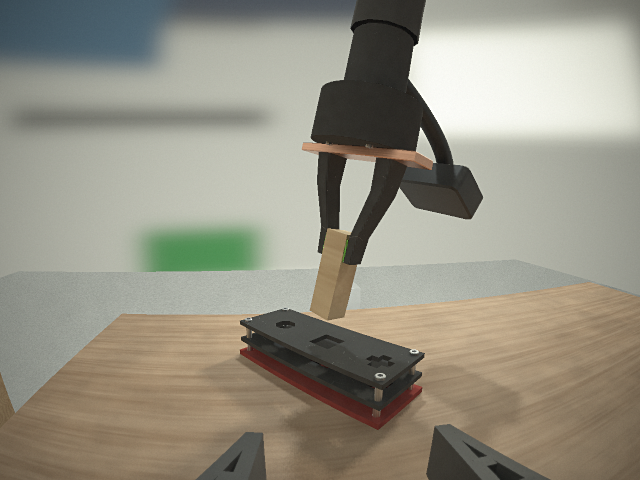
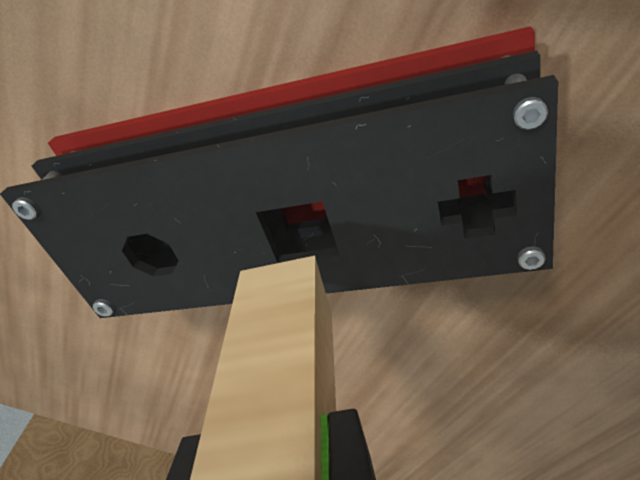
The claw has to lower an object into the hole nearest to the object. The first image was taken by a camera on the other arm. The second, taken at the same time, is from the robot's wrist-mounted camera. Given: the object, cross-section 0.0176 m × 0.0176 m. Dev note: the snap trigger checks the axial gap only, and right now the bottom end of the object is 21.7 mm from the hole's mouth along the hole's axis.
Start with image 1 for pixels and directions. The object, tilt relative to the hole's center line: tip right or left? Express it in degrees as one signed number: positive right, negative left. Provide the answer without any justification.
-12

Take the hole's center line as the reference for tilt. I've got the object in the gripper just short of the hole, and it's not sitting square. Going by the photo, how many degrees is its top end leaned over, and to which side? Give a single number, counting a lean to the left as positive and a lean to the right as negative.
-12°

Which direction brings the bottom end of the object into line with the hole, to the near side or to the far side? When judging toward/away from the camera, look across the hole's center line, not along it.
Far side

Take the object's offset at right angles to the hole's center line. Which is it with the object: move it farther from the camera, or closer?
Move it farther from the camera, 1 mm.

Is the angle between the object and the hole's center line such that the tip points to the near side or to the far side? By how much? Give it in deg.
Far side, 1°
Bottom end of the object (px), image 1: (326, 313)
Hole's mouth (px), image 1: (326, 341)
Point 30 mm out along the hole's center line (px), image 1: (327, 302)
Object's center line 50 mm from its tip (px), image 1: (343, 245)
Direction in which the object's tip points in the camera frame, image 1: [-0.20, 0.97, 0.16]
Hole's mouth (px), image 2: (298, 234)
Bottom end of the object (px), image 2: (287, 293)
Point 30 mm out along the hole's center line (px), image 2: (278, 318)
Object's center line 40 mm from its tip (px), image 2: (275, 438)
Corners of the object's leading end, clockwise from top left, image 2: (240, 271), (314, 255), (331, 315), (262, 328)
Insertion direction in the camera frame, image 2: [0.12, -0.63, 0.76]
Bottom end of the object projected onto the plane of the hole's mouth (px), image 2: (300, 236)
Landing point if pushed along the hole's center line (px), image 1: (326, 341)

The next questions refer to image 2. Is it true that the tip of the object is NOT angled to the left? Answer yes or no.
no

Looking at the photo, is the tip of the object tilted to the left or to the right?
To the left.
